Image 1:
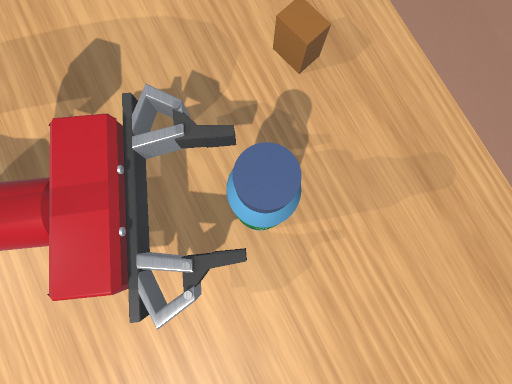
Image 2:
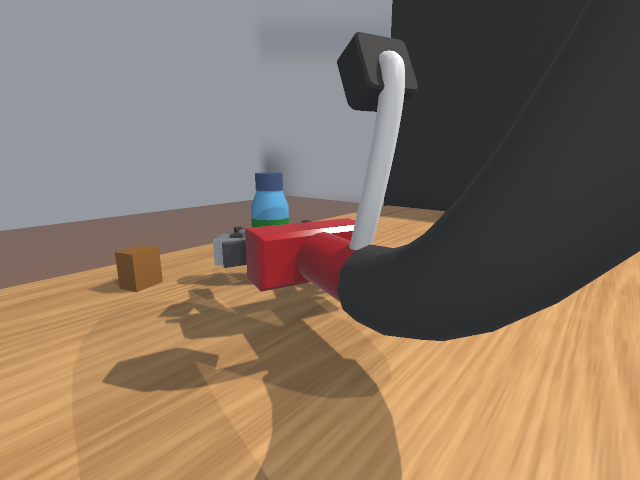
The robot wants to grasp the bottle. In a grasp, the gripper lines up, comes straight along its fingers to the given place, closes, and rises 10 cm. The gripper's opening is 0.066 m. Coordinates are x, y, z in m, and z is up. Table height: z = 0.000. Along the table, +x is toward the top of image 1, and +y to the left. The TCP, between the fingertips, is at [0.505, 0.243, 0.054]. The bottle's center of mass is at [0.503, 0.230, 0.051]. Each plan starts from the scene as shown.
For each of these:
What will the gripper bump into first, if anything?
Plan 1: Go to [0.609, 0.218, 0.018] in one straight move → The bottle
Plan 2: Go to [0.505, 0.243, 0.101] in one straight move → Nothing
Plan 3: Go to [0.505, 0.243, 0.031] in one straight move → Nothing
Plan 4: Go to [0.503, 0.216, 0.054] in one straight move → Nothing
